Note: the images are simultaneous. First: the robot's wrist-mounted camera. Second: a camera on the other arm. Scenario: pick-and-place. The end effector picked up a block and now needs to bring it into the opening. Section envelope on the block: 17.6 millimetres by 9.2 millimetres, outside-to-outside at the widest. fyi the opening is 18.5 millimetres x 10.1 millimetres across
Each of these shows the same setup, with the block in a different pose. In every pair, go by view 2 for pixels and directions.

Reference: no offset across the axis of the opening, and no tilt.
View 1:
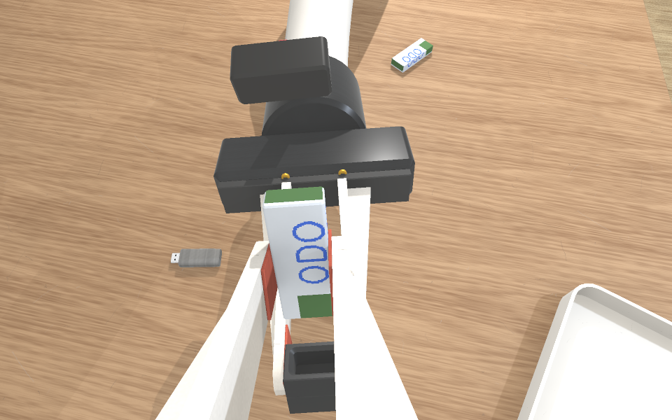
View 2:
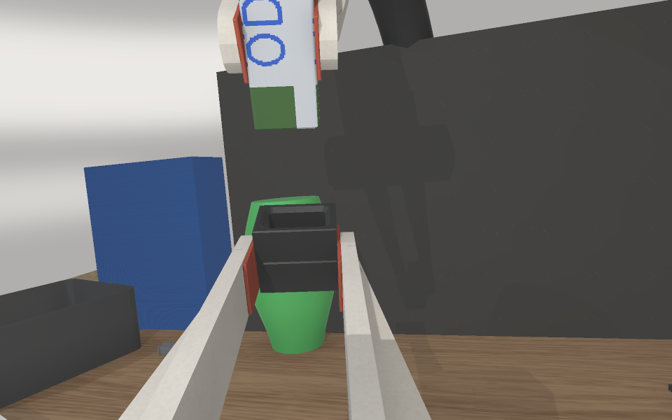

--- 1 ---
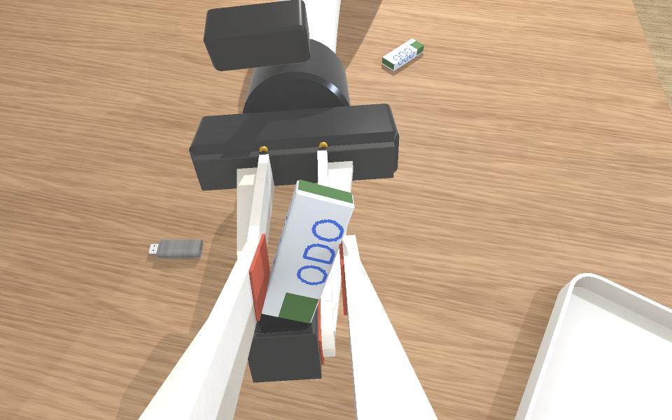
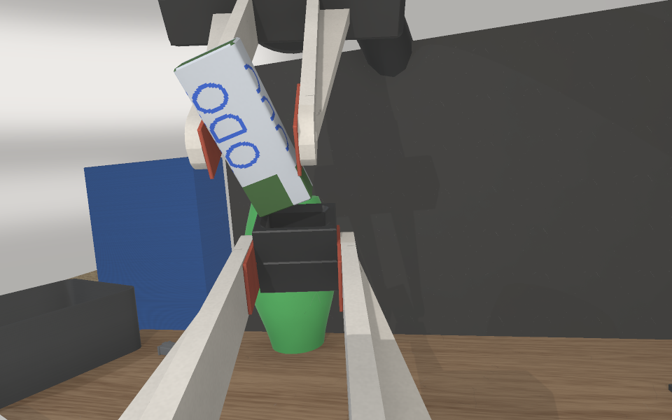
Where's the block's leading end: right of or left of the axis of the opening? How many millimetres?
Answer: Left, 2 mm
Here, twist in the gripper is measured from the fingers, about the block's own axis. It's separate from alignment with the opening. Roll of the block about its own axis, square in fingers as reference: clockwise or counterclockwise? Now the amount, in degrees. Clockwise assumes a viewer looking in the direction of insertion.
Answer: 0°
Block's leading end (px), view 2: (286, 201)
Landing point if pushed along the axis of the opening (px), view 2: (288, 214)
